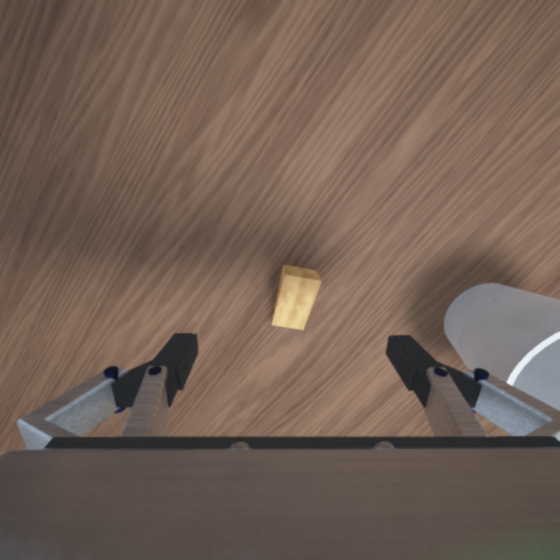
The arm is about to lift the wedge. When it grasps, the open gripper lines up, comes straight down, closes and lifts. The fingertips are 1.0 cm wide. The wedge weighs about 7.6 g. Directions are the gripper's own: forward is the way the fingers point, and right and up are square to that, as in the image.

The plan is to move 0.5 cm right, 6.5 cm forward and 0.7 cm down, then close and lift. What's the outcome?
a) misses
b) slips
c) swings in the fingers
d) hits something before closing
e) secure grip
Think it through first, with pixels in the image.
Open fingertips: [230, 298] and [356, 300]
Their height above the table: 0.6 cm
Way in: clear.
The fingers overlap it by 0.9 cm from their tips.
Width at the pads: 2.4 cm
Once gripped, the pads press on it about 10° from head-on.
Weight: about 7.6 g
Center of mass: [295, 294], 0.4 cm horizontally from the middle of where it's gripped
The pads can hold that.
Answer: e

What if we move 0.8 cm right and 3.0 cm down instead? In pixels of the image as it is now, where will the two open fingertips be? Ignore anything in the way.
[220, 394] and [394, 395]
